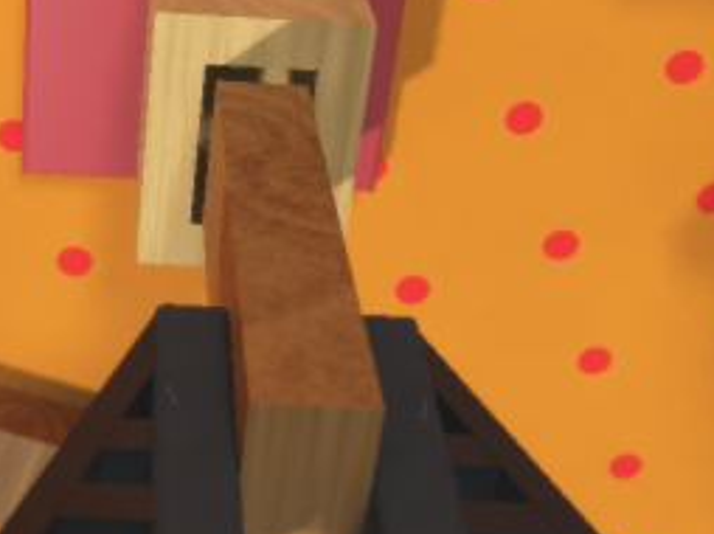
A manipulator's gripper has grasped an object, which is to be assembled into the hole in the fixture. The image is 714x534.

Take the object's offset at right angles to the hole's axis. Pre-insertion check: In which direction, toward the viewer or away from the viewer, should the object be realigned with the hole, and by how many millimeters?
Away from the viewer, 0.6 mm
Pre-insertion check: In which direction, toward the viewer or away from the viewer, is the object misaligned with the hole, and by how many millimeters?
Toward the viewer, 0.6 mm
